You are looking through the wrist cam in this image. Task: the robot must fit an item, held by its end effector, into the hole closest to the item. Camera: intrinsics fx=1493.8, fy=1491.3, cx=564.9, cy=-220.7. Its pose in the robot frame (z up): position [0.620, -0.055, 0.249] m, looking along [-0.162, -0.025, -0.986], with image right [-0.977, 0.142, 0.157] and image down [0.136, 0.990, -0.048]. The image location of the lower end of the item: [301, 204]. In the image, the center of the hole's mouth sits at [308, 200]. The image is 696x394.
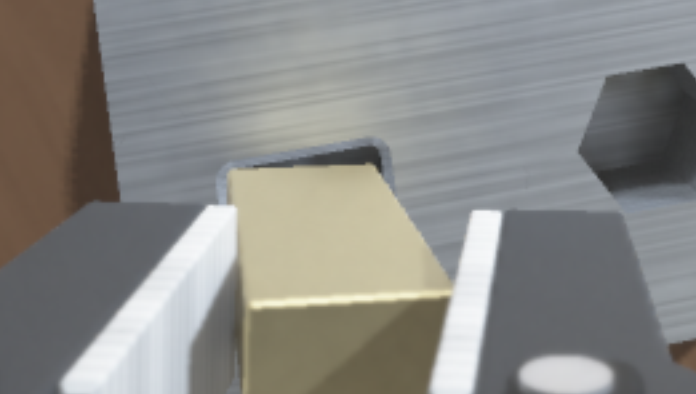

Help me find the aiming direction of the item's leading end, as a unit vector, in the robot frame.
[0.09, 0.01, -1.00]
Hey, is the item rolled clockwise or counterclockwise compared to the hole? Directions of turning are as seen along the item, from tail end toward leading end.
Clockwise
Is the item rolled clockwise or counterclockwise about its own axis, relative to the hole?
Clockwise
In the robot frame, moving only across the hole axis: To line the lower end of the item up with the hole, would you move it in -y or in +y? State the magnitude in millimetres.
+y, 0.5 mm
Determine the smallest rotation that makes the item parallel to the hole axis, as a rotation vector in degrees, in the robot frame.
[-1, 5, 0]
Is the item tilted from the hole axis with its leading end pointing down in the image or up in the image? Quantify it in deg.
Down, 1 degree
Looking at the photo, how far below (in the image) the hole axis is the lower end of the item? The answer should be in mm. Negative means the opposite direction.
-0.4
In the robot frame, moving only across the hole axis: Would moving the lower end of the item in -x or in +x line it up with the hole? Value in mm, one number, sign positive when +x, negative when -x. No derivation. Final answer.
-0.6
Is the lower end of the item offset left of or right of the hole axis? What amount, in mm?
Left, 0.7 mm
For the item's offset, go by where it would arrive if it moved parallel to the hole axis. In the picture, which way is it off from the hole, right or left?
left
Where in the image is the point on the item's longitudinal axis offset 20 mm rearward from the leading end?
[318, 253]
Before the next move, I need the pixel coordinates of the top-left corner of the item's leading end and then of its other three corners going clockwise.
[226, 169], [375, 163], [373, 238], [225, 246]
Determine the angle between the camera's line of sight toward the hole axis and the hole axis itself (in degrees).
13 degrees
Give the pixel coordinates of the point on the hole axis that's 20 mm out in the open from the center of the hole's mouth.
[305, 254]
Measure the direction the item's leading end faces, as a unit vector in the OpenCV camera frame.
[-0.24, 0.07, 0.97]
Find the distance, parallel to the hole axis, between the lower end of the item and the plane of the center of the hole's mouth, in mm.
Hard to tell from nearly end-on: roughly 0 to 16 mm. A side view would settle it.
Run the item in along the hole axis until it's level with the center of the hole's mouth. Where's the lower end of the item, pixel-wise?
[301, 196]
